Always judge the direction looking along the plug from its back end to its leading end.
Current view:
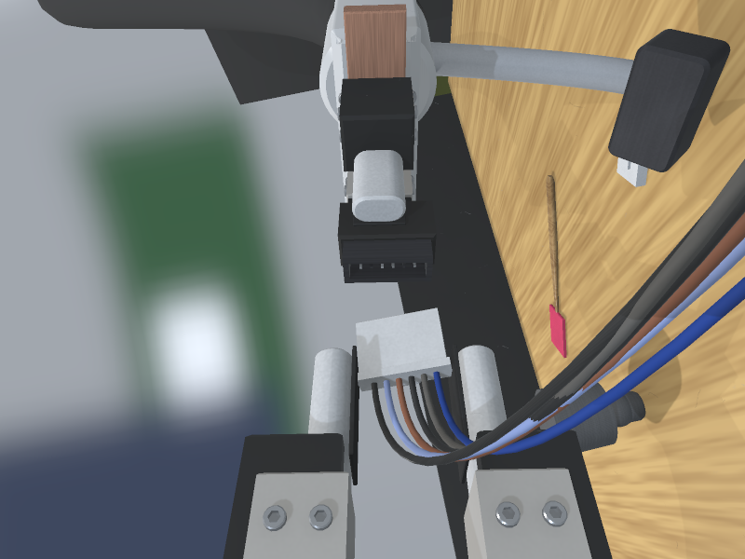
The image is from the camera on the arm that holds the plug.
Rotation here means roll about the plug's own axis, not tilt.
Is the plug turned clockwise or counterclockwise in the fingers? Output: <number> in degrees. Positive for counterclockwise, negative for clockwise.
11
